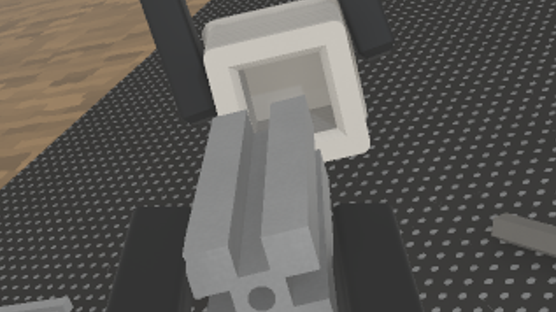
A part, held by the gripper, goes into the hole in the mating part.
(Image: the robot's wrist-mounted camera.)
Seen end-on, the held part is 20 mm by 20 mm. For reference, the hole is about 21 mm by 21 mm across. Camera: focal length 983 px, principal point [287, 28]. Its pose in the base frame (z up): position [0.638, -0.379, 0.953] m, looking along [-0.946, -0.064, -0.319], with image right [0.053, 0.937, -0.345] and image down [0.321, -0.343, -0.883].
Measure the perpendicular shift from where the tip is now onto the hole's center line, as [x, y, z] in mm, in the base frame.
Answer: [0.3, 3.4, -4.5]
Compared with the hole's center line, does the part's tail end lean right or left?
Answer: Left
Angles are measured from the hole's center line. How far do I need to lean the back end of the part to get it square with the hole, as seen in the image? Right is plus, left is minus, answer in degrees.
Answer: 2°
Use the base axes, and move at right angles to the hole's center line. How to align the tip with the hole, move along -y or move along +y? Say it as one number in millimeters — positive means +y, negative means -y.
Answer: 3.4
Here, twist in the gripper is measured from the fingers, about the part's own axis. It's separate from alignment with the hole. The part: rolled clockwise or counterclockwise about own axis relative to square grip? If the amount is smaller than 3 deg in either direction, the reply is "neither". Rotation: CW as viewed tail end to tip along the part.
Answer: Counterclockwise
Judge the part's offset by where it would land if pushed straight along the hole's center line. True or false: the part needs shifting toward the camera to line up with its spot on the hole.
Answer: False
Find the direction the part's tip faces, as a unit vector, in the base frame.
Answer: [-1.00, 0.04, -0.08]
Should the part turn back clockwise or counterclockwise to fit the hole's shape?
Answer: clockwise
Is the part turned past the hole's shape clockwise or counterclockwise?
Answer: counterclockwise
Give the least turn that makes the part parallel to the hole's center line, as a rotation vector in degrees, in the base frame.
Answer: [0, 1, 2]
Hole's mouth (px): [288, 102]
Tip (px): [271, 149]
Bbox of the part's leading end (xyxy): [213, 94, 328, 201]
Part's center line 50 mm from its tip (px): [263, 266]
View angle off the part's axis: 22 deg
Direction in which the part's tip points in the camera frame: [0.01, -0.26, 0.96]
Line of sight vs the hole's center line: 19 deg
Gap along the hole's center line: 38.6 mm
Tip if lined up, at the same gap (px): [293, 162]
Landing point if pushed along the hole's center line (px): [269, 90]
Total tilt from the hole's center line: 2 deg
